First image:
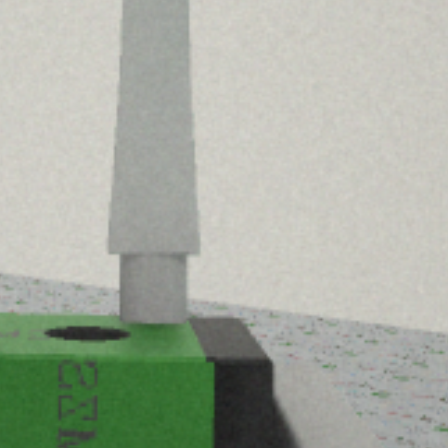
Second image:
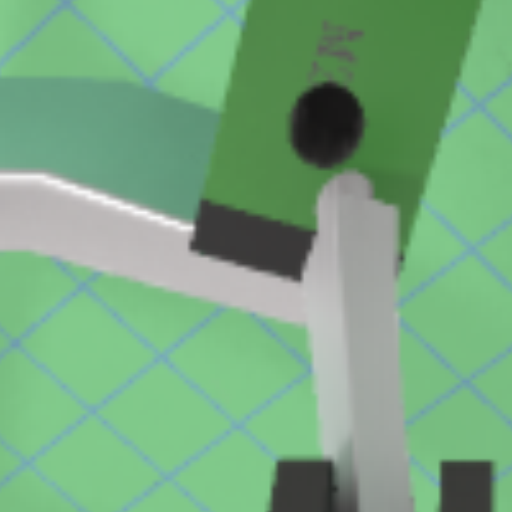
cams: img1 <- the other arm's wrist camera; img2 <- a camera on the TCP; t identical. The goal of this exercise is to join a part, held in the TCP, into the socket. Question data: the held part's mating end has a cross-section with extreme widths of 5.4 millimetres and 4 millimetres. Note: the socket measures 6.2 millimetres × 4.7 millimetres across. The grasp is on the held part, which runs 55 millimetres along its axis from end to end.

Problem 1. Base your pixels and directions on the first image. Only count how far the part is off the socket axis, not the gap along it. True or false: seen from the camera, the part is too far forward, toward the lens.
False

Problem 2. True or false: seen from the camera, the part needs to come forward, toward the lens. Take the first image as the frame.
True

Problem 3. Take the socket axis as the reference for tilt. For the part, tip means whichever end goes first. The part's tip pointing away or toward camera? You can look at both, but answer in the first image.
toward

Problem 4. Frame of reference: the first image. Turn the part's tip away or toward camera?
away

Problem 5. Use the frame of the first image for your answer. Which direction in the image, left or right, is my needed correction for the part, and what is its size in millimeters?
Left, 5.1 mm
